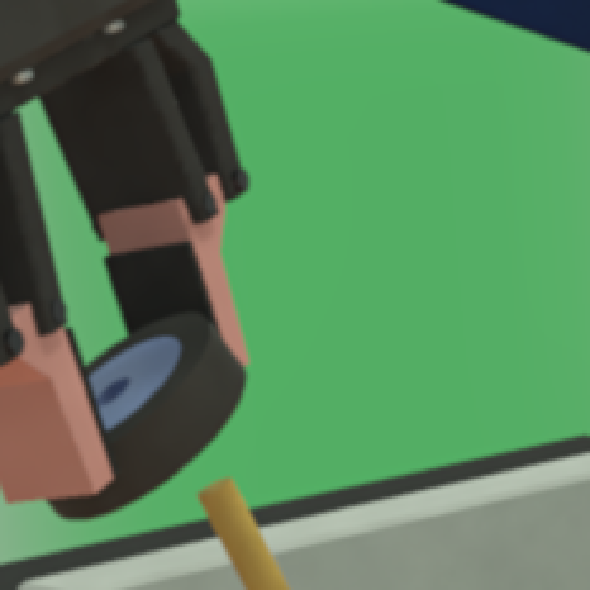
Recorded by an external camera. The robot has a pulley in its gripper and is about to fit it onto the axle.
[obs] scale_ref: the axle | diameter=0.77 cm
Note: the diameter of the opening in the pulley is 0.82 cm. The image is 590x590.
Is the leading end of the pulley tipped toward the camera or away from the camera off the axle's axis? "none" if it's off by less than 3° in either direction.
away
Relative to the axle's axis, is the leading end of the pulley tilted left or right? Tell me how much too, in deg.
right, 10°
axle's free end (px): (214, 486)
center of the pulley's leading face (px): (150, 440)
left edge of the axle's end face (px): (196, 495)
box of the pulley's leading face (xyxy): [54, 361, 248, 523]
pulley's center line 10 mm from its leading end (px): (120, 401)
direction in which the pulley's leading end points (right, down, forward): [0.59, 0.76, 0.26]
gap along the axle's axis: 15.4 mm
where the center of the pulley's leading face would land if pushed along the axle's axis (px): (187, 511)
